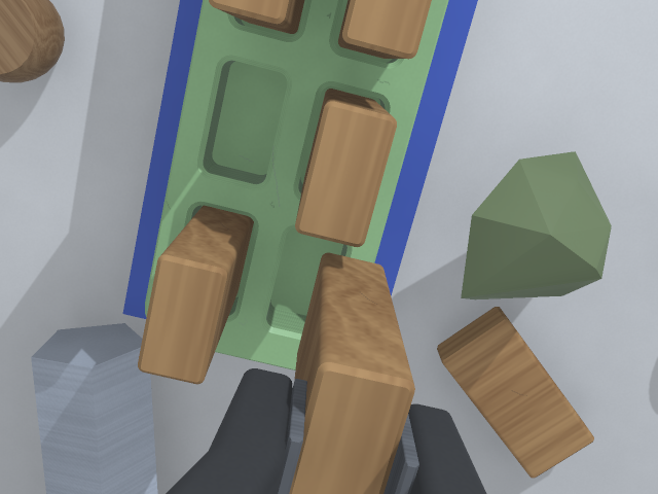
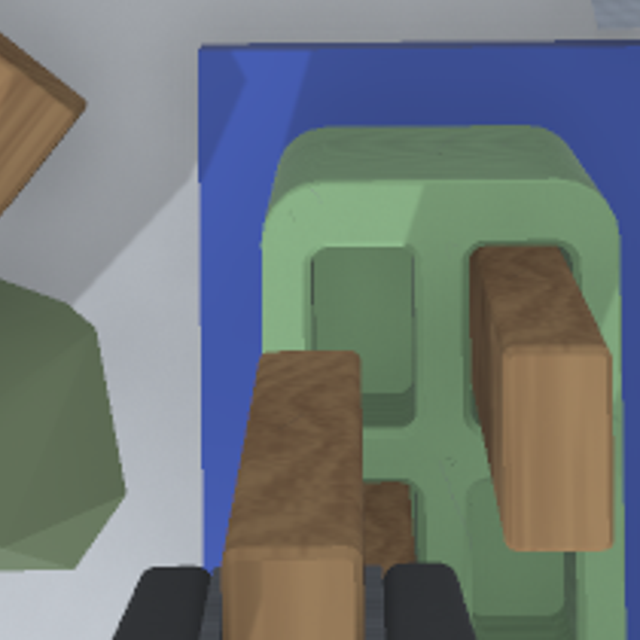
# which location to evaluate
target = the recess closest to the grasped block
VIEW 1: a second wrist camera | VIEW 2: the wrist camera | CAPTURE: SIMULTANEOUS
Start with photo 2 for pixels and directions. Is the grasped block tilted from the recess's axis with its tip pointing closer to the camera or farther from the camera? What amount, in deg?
0°
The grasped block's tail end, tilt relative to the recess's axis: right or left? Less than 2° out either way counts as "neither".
neither
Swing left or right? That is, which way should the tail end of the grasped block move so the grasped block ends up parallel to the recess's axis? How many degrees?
0°
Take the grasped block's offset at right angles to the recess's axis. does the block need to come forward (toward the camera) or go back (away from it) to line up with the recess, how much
forward, 5 mm
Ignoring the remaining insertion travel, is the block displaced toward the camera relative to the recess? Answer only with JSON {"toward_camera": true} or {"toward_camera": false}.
{"toward_camera": false}
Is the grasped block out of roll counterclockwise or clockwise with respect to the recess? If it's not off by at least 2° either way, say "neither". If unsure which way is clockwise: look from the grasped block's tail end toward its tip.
neither
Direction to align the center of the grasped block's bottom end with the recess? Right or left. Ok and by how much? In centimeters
0.8 cm right
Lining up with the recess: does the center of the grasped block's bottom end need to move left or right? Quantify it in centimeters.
0.8 cm right
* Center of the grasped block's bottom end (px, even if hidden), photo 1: [339, 312]
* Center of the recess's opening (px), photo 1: [306, 285]
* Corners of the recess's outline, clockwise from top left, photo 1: [288, 227], [349, 242], [323, 340], [263, 327]
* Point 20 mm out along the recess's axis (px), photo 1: [303, 311]
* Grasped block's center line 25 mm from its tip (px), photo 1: [341, 357]
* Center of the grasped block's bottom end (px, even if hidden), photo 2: [311, 443]
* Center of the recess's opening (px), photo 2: [363, 340]
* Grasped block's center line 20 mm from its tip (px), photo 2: [306, 507]
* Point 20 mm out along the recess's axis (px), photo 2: [364, 386]
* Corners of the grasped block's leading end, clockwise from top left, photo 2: [265, 355], [354, 354], [358, 532], [268, 533]
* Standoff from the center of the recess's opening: 2.8 cm
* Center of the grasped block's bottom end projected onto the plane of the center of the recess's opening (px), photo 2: [316, 371]
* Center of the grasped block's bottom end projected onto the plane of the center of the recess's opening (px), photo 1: [338, 274]
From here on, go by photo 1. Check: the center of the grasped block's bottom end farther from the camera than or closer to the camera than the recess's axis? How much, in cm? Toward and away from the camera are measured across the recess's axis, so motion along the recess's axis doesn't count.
0.3 cm closer
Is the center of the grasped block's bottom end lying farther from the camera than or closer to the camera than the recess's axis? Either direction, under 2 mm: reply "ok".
Closer
